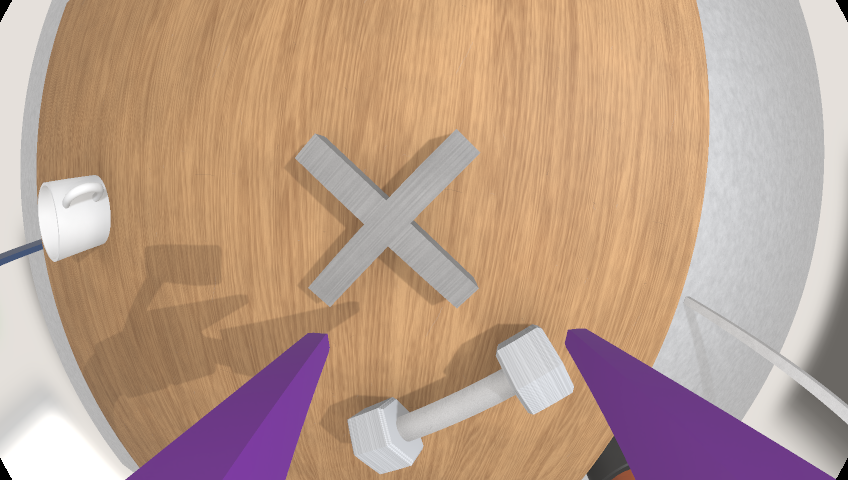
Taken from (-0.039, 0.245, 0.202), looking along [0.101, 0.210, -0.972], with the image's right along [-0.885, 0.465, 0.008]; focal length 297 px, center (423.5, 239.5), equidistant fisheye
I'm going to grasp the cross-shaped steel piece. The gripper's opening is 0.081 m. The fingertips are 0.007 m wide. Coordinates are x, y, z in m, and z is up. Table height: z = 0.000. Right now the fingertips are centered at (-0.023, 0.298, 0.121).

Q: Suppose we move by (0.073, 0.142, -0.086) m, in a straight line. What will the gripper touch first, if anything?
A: The dumbbell

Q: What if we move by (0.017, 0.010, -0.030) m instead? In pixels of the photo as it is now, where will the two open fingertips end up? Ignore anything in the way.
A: (328, 334) and (510, 335)

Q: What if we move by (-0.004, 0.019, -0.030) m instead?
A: (379, 332) and (556, 327)
